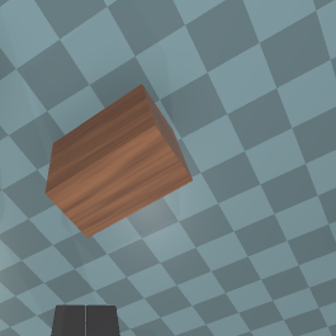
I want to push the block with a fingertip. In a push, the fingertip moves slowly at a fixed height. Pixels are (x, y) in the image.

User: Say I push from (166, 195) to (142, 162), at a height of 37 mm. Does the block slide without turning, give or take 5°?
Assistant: No.
